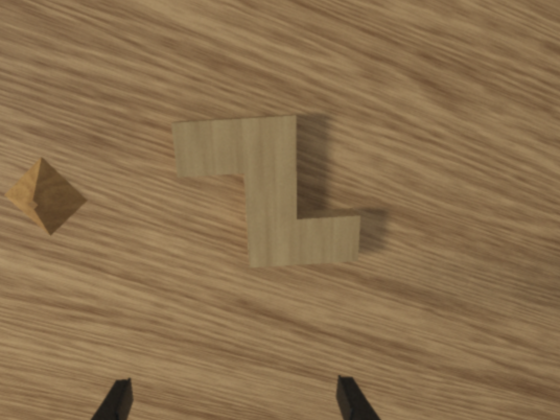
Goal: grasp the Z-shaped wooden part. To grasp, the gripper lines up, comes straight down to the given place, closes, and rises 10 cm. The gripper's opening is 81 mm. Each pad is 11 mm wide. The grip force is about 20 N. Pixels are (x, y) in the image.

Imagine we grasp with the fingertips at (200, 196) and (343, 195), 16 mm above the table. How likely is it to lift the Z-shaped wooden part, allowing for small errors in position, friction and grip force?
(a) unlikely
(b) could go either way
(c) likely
b
